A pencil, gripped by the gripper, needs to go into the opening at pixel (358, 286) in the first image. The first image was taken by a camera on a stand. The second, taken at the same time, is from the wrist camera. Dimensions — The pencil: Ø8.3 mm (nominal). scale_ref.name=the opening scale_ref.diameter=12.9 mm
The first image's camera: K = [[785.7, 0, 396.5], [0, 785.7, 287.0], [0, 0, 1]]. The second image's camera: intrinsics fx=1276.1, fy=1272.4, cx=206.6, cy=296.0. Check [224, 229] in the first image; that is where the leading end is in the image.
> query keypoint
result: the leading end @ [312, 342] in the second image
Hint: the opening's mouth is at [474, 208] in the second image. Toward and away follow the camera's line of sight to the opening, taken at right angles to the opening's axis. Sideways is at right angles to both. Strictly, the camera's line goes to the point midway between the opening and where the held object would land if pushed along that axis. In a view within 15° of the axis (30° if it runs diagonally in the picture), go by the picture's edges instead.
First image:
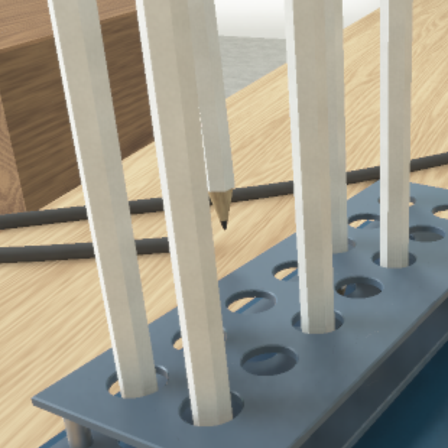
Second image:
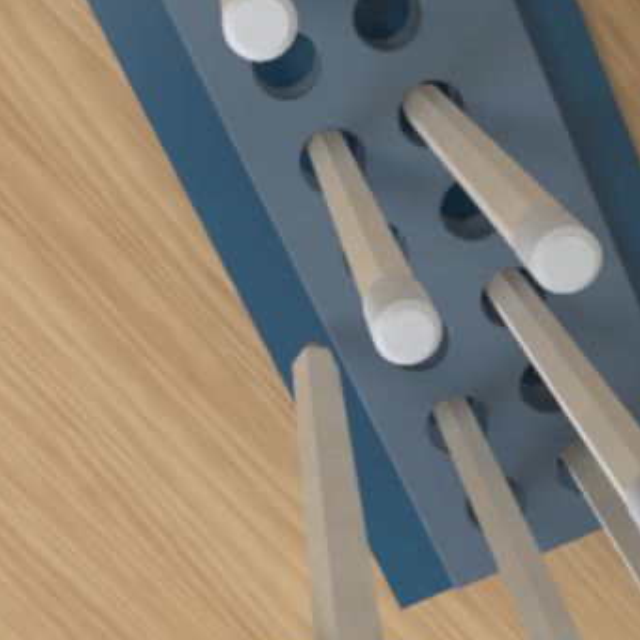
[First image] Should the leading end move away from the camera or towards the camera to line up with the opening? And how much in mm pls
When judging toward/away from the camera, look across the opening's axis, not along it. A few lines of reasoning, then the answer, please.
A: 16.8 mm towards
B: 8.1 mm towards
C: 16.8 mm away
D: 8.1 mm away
The first image: leading end at [224, 229], opening at [358, 286]
The second image: leading end at [312, 342], opening at [474, 208]
Let g be the gap along the axis, d the offset away from the first image's camera, and s the offset to the right in the first image
s ≈ -35.4 mm
In the first image it looks 16.3 mm out along the axis: 0.89 g + 0.46 d + 0.04 s = 16.3
In the second image it looks 1.5 mm out along the axis: 0.32 g - 0.88 d - 0.36 s = 1.5
Solving: g = 11.2 mm, d = 16.8 mm
Final answer: A
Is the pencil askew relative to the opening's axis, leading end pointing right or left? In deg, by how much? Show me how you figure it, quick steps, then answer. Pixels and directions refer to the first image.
Leading end at [224, 229]
50 mm back along its center line: [202, 43]
If it were straight, that would be at [206, 44]
The difference has a component of 4.2 px left
At about 4.12 px/mm, that's 4.2 / 4.12 = 1.0 mm
Its tail end leans asin(1.0 / 50) = 1° that way, so its leading end points right
Final answer: 1° right
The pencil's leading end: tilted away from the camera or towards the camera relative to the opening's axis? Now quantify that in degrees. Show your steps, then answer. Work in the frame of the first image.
If it were straight, the pencil would be seen about 67° from end-on
It's seen about 69° from end-on
Its tail end leans 69 - 67 = 2° away from the camera, so its leading end points towards the camera
Final answer: 2° towards
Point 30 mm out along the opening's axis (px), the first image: [357, 181]
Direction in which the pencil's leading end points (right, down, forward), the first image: [0.01, 0.90, 0.44]
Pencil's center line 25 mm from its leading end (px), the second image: [318, 393]
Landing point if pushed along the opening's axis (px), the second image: [307, 322]
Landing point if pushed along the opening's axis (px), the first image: [228, 266]
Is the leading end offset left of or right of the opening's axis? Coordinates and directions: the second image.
Left
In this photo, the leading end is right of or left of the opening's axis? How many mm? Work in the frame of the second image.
38.6 mm left
